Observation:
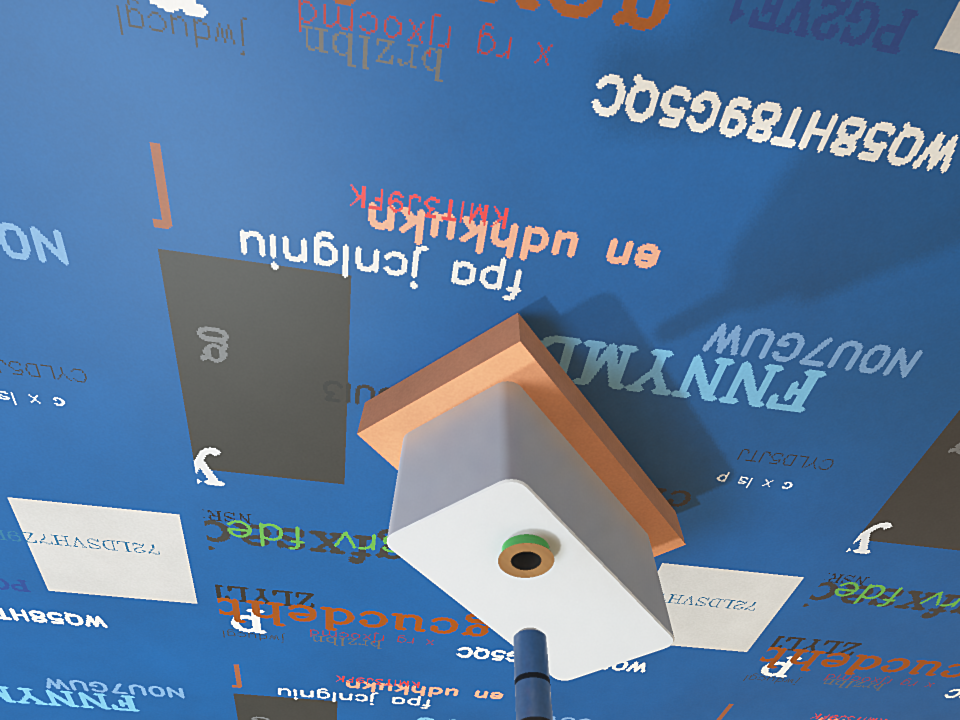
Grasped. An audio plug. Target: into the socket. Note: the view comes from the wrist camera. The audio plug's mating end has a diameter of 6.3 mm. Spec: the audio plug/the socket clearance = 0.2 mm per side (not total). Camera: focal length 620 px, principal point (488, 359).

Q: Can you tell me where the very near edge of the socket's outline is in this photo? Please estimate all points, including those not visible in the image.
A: (525, 551)
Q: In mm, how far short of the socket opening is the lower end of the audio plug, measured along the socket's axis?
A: 19 mm
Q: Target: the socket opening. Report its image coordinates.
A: (526, 560)
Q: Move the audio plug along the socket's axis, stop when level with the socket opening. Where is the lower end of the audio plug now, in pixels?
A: (525, 552)
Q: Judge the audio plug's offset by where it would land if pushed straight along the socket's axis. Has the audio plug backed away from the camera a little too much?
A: No
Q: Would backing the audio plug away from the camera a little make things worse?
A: No
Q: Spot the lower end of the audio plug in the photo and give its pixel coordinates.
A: (529, 633)
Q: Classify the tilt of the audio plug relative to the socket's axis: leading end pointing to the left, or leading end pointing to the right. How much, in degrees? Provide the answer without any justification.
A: 0°
